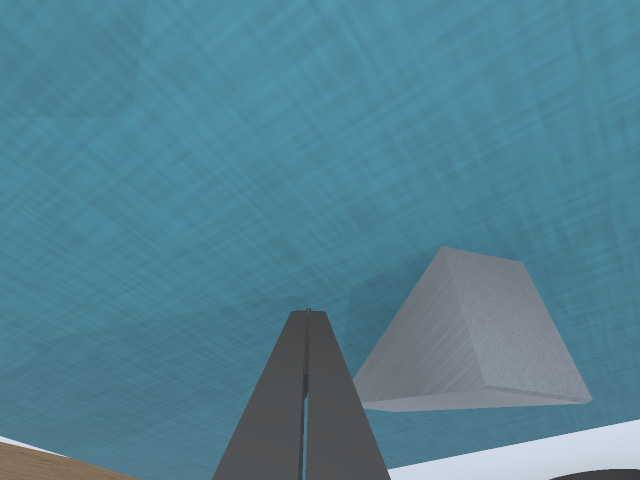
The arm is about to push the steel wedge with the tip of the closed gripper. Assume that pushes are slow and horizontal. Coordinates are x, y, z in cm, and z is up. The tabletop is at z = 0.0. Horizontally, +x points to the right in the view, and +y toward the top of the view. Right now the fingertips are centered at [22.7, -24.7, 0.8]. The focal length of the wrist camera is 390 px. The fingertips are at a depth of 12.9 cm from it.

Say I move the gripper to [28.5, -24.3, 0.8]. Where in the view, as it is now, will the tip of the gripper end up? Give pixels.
[489, 315]

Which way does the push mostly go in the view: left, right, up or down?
right

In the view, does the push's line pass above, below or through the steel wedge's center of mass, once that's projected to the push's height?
Above it

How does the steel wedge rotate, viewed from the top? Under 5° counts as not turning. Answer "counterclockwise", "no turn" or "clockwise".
clockwise

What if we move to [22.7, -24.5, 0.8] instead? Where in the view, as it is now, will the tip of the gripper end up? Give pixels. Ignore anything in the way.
[308, 317]

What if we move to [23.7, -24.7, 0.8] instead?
[339, 321]

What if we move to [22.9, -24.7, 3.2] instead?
[313, 393]

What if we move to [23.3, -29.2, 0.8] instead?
[326, 384]
